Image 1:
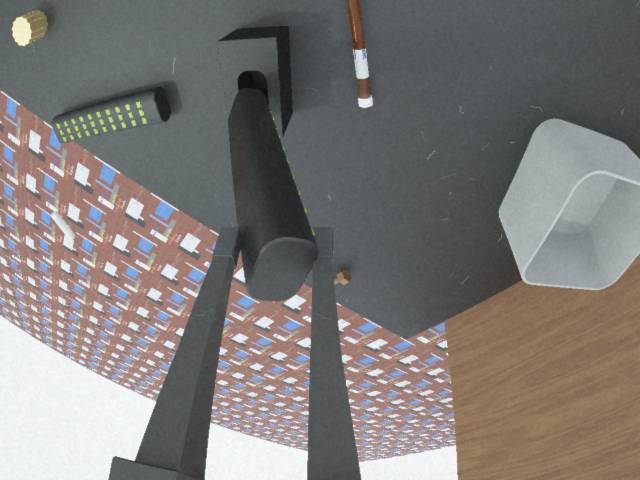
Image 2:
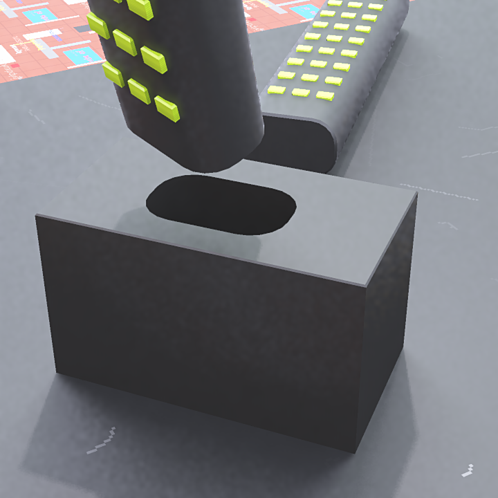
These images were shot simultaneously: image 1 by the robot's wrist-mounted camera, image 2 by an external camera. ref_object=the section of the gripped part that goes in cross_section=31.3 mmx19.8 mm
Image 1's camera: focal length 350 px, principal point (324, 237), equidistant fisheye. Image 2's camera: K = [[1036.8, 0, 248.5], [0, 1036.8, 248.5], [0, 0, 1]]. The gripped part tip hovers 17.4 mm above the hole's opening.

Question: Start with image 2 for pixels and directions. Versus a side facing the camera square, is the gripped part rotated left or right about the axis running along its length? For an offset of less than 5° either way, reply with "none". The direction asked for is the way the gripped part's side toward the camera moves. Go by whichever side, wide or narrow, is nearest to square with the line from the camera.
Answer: right
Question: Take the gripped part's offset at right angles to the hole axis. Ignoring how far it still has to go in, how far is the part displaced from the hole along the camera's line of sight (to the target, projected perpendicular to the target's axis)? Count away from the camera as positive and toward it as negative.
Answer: +2.7 mm
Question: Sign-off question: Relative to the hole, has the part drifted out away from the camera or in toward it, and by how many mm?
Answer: Out away from the camera, 2.7 mm
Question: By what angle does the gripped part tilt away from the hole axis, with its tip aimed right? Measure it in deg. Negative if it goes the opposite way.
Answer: 8
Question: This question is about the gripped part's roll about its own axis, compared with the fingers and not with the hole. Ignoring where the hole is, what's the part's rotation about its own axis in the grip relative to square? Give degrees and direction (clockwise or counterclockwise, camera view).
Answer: 24° clockwise
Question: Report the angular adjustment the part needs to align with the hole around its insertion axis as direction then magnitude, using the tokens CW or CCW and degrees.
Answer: CCW 24
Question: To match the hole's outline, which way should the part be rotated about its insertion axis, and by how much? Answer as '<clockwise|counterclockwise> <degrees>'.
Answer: counterclockwise 24
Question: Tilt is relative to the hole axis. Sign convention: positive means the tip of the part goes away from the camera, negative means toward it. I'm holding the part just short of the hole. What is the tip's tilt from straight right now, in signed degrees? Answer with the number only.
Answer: 18
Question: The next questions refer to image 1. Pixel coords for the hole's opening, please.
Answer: (253, 92)
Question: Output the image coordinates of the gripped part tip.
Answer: (246, 110)
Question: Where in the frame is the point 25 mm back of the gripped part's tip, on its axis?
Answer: (249, 126)
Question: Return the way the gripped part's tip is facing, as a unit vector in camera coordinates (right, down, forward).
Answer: [-0.26, -0.68, 0.69]
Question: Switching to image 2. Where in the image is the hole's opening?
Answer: (220, 203)
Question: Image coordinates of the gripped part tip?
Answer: (193, 124)
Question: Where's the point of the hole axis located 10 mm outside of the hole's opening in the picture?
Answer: (219, 162)
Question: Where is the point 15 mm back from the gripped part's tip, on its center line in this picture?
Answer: (180, 70)
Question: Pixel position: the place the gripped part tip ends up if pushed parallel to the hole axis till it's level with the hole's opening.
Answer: (196, 197)
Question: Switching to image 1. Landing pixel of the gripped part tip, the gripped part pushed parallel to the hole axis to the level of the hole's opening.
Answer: (253, 100)
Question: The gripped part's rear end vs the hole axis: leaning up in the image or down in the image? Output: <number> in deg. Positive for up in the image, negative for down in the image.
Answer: 0
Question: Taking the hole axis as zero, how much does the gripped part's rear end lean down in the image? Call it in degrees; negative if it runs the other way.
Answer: 0
